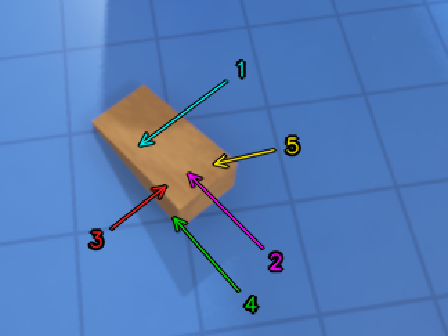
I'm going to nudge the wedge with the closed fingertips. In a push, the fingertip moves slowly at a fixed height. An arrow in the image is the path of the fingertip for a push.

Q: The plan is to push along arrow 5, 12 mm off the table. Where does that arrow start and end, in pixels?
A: From [273, 150] to [215, 163]

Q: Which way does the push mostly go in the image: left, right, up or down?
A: left

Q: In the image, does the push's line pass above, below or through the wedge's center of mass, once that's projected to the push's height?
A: Below it

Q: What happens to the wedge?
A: It slides, and turns clockwise by about 10° (seen from above).
